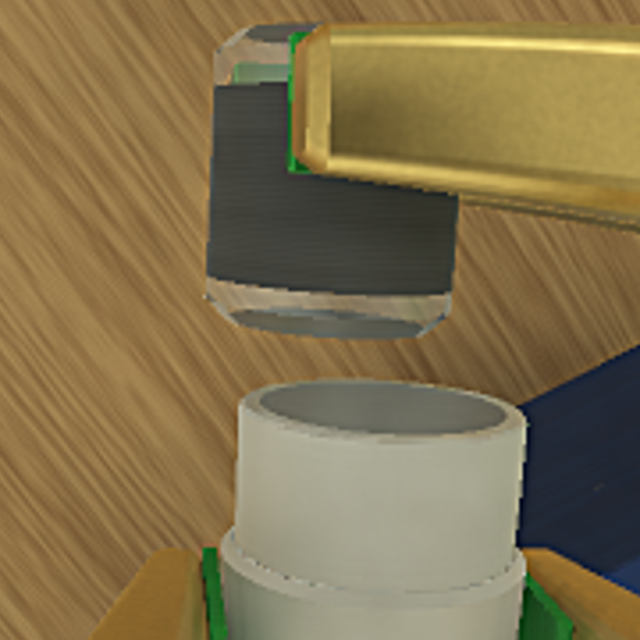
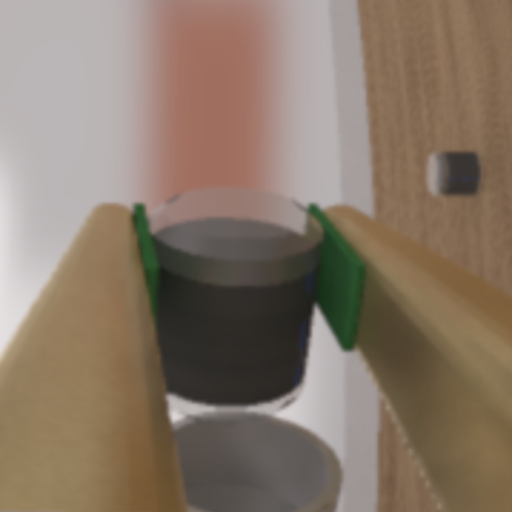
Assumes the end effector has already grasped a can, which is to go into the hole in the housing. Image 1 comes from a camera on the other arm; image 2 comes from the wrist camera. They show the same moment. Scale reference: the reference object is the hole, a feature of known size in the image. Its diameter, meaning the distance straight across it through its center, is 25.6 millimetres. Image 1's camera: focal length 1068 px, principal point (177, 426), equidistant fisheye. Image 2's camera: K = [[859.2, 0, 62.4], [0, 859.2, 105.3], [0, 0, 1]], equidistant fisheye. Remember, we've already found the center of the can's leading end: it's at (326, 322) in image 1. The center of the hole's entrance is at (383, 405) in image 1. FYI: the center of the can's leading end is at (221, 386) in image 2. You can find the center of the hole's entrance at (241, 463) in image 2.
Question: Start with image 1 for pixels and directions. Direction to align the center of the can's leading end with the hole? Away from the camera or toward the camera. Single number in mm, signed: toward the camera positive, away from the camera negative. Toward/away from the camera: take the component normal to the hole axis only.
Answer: -4.8

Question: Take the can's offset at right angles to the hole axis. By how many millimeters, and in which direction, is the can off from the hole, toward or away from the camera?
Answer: 4.8 mm toward the camera

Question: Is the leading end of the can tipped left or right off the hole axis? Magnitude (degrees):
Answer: Left, 1°
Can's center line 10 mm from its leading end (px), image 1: (332, 219)
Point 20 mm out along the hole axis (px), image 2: (257, 343)
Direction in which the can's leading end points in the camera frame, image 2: [0.00, 0.97, 0.24]
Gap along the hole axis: 8.9 mm
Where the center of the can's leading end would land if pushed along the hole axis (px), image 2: (216, 436)
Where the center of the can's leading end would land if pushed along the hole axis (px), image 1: (322, 411)

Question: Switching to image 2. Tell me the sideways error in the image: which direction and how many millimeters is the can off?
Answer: Left, 4.3 mm

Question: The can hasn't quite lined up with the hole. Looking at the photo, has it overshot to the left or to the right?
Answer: It has overshot to the left.
